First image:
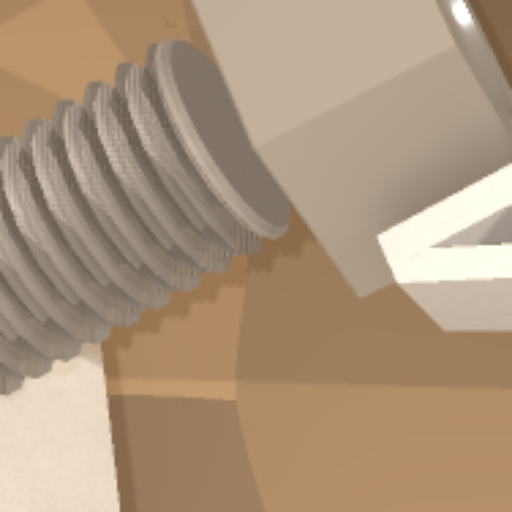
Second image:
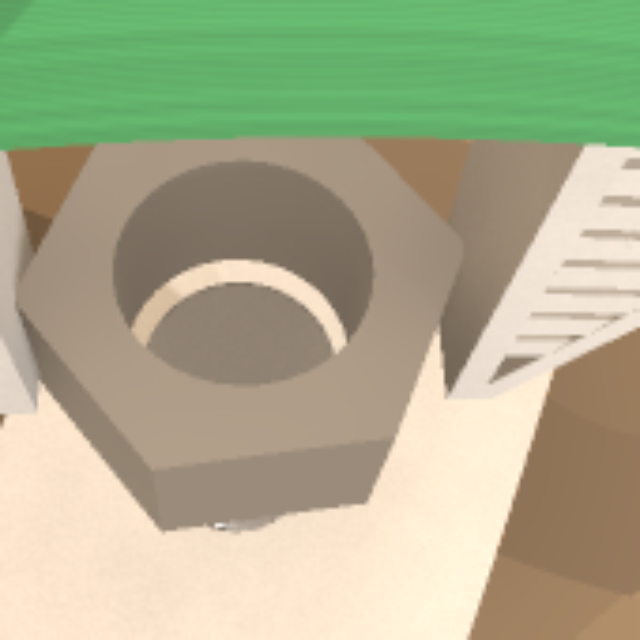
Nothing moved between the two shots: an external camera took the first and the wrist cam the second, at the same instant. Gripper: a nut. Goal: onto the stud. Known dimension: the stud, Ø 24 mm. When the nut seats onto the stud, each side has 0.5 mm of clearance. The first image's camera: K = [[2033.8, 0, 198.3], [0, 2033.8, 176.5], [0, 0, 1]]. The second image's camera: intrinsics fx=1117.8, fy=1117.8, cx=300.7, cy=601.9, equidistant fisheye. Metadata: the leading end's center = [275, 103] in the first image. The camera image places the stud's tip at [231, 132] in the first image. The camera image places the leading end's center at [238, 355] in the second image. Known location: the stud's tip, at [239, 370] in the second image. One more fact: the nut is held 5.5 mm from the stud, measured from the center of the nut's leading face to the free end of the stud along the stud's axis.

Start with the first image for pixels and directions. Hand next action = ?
Tilt the nut's rear end 4° up in the image and 4° towards the camera, pivoting on its leading end. Then push it straight on.

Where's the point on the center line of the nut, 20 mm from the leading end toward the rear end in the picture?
[454, 11]

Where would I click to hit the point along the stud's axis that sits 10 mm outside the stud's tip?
[314, 83]

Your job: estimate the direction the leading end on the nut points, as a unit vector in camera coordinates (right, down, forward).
[-0.87, 0.44, 0.22]

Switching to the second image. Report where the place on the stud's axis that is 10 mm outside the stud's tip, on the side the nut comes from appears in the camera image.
[240, 340]

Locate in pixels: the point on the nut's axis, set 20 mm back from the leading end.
[243, 268]

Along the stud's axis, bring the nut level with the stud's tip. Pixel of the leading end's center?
[237, 371]

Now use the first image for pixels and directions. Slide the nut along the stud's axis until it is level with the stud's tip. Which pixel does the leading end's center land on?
[230, 130]

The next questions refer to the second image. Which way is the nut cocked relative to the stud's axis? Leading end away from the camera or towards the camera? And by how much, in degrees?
towards, 6°

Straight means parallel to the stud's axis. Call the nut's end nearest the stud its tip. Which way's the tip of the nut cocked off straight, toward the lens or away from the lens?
Toward
